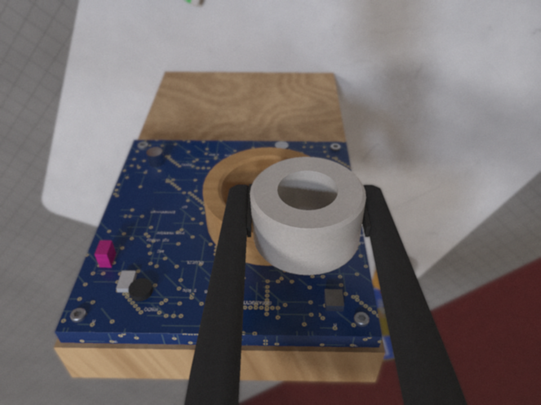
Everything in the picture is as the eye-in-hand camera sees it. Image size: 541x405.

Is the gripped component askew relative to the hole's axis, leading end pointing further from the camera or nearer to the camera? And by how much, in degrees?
0 degrees
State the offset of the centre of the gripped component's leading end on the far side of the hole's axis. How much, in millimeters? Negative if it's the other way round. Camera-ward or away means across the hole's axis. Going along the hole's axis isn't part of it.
-24
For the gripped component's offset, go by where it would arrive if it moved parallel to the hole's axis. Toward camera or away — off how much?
24 mm toward the camera.
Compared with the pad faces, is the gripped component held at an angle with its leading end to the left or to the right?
right
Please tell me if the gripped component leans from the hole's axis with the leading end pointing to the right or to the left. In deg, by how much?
right, 2 degrees
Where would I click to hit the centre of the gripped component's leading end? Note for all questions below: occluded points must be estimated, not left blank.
(306, 233)
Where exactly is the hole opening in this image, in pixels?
(269, 186)
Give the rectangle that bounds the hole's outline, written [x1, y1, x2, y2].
[220, 157, 317, 219]
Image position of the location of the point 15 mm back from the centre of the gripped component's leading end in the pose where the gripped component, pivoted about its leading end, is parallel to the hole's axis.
(308, 196)
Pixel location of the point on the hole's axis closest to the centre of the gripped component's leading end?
(269, 182)
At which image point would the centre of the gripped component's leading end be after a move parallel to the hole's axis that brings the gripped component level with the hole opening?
(305, 237)
